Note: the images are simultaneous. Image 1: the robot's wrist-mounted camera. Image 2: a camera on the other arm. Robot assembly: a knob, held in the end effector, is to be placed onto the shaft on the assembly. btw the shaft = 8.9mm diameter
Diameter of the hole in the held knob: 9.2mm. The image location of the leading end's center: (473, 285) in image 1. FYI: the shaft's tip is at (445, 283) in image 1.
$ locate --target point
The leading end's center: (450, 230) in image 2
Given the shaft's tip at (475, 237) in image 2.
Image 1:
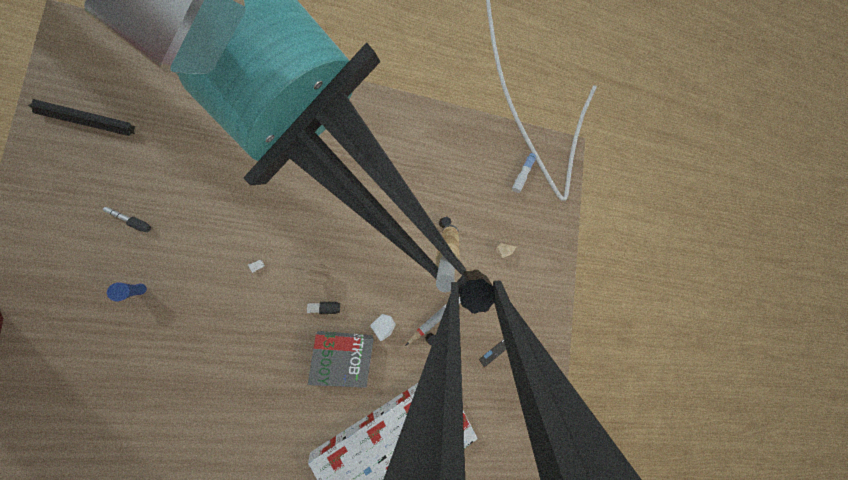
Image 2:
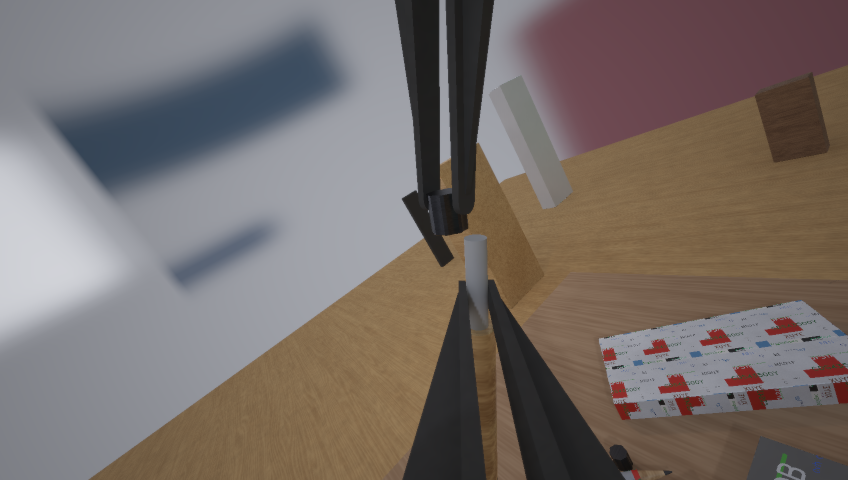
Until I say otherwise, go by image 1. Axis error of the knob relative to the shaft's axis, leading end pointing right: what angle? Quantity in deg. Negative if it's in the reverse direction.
-3.4

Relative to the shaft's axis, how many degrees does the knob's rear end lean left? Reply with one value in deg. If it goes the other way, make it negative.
-3.4

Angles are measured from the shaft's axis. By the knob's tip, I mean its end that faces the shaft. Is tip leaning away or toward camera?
away

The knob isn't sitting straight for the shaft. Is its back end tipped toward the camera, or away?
Toward

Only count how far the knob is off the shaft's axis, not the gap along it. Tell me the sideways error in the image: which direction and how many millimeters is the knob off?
Right, 13.1 mm
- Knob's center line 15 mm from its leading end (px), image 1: (477, 295)
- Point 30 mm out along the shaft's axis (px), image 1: (442, 309)
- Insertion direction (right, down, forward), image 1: [0.10, -0.19, 0.98]
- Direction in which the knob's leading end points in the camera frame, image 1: [0.04, -0.14, 0.99]
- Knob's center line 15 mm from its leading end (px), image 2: (445, 195)
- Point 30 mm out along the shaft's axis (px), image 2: (472, 159)
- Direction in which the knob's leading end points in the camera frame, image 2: [0.16, 0.94, 0.30]
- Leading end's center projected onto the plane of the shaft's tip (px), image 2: (450, 232)
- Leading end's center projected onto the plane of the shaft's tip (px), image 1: (473, 284)
